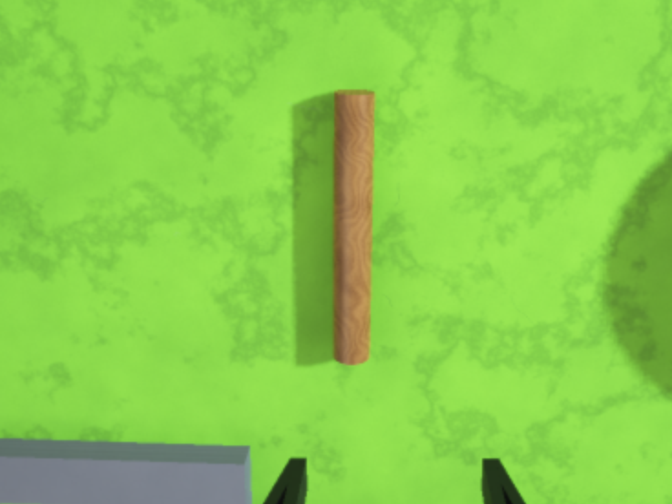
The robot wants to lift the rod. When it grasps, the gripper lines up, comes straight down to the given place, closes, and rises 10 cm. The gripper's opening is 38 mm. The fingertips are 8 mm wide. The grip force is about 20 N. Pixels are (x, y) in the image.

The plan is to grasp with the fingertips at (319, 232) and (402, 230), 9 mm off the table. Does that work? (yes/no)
yes
